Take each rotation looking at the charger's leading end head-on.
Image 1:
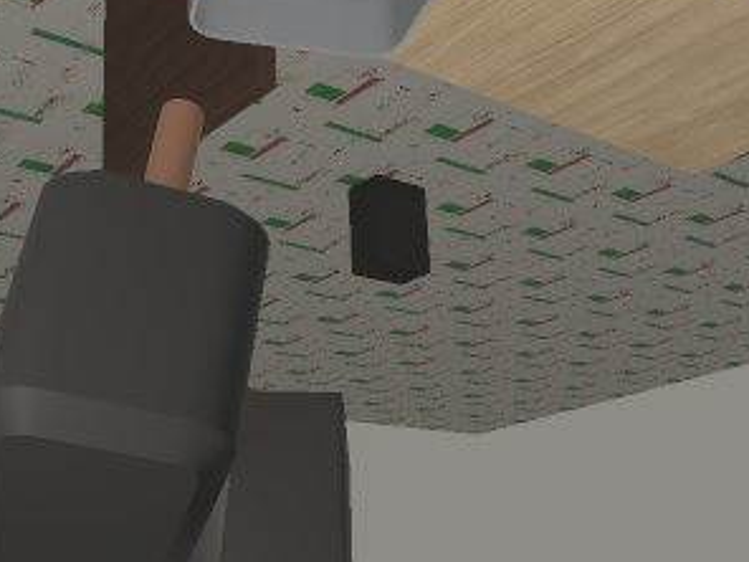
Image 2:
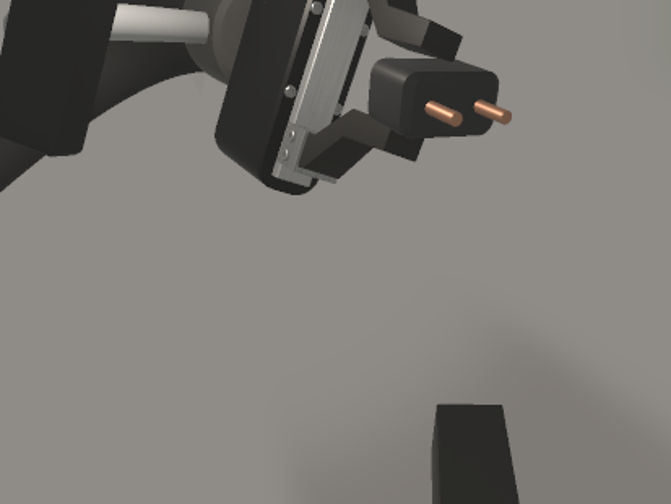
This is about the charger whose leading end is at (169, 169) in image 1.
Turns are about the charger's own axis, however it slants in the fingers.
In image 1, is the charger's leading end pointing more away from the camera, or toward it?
away

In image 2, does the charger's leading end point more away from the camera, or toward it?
toward

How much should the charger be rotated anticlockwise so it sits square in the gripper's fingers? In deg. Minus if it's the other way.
-19.2

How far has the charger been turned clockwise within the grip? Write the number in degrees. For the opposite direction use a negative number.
-19.2
